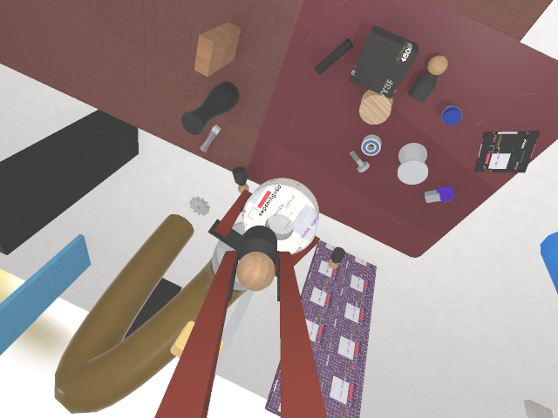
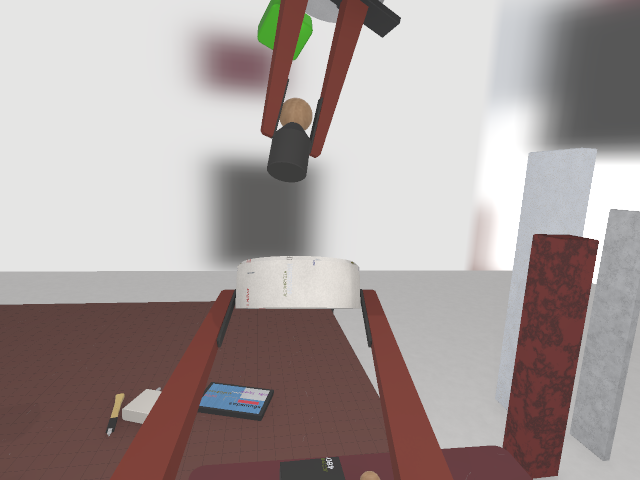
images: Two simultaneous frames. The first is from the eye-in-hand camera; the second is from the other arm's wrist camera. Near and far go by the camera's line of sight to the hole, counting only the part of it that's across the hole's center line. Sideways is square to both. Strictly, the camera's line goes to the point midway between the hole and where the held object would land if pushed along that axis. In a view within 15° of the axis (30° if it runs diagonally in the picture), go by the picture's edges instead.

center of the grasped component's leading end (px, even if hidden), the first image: (259, 241)
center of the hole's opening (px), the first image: (279, 227)
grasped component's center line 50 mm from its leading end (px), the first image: (254, 277)
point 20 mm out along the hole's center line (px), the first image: (275, 237)
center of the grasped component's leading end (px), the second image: (286, 172)
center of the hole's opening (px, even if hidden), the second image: (303, 263)
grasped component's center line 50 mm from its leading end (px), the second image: (297, 106)
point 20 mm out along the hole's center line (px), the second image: (303, 228)
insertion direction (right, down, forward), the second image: [0.00, 0.98, -0.20]
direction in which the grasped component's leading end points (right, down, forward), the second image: [-0.11, 0.93, -0.34]
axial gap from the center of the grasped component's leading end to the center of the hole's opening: 57.2 mm
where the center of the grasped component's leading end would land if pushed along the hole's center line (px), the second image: (284, 266)
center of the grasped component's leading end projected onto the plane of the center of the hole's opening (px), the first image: (274, 212)

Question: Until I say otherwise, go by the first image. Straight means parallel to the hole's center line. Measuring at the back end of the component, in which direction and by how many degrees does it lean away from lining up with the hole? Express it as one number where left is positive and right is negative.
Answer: -8°

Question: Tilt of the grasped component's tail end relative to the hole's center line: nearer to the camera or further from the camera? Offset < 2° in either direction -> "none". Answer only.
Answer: nearer

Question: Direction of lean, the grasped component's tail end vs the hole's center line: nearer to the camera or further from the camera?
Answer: nearer

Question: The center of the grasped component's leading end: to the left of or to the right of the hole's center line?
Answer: left

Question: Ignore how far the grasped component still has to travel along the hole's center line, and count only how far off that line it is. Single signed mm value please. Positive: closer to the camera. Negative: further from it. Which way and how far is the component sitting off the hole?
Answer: 11.4

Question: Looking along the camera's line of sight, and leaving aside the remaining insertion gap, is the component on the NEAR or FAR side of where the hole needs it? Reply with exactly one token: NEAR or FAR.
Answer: NEAR

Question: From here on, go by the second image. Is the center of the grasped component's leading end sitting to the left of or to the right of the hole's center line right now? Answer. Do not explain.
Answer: left

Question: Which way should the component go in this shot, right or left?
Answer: It should go right.

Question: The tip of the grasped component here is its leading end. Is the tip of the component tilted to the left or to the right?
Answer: The tip is tilted to the left.
